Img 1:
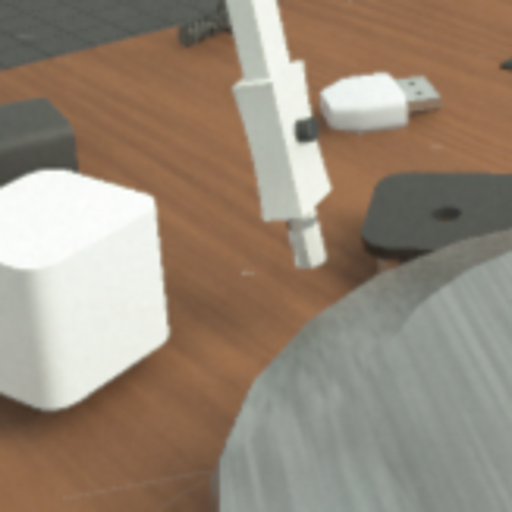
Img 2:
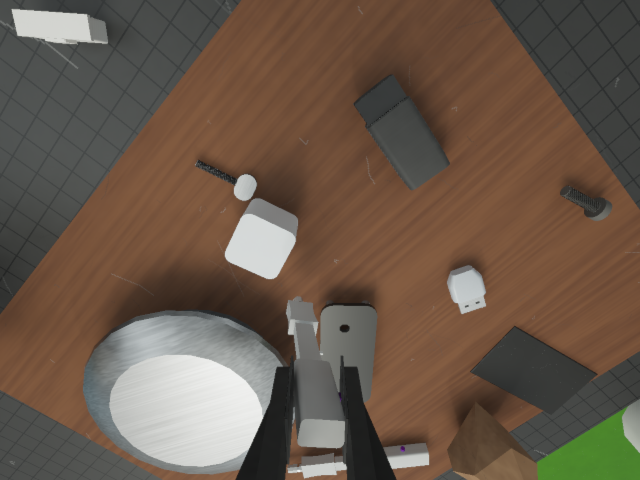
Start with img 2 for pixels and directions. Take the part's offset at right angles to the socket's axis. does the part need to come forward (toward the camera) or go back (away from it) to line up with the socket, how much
back, 21 mm
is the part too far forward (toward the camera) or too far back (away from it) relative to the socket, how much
too far forward, 21 mm
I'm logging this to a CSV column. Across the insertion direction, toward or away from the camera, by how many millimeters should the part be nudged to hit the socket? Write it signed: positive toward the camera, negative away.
-21
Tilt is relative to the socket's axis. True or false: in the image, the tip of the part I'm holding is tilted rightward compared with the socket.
False
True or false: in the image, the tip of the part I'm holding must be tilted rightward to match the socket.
True
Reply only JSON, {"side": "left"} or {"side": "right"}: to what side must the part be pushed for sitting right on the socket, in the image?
{"side": "right"}
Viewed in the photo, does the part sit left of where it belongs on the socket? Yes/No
Yes
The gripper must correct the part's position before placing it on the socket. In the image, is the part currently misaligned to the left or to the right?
To the left
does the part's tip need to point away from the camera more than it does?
no
